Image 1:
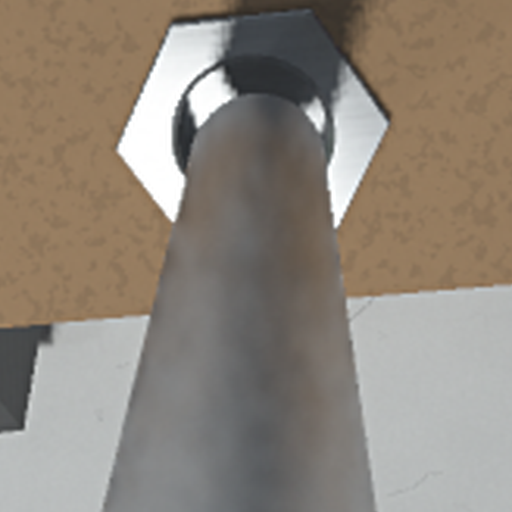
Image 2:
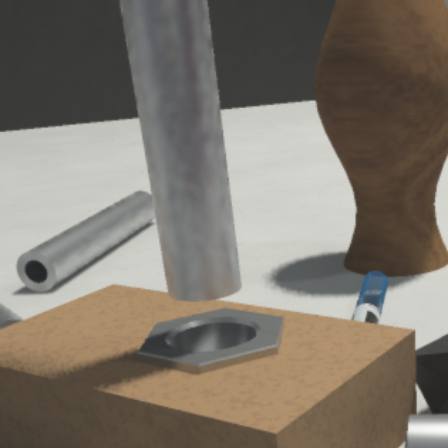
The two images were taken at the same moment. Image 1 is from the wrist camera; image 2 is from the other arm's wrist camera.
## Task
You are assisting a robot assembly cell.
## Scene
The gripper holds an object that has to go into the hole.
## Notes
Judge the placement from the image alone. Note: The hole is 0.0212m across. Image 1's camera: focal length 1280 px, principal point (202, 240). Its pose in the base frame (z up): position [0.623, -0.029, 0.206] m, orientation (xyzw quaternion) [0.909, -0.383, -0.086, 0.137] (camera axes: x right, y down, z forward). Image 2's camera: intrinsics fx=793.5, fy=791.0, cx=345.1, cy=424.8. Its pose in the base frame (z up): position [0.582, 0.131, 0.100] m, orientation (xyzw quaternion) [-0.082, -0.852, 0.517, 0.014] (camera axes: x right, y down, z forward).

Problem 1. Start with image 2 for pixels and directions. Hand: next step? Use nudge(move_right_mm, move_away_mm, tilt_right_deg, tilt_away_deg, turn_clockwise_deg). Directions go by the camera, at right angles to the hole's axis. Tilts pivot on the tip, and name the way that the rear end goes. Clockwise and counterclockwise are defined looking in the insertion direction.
nudge(0.3, -0.8, 0, 0, 0)
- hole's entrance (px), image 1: (252, 137)
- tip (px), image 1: (257, 159)
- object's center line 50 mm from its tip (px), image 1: (251, 294)
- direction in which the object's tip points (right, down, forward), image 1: [0.05, -0.32, 0.95]
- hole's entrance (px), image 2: (213, 333)
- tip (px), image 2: (205, 289)
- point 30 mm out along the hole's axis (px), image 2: (195, 211)
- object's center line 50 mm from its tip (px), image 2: (172, 63)
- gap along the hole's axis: 11 mm
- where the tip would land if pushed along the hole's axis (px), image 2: (211, 332)
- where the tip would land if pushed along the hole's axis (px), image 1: (258, 139)
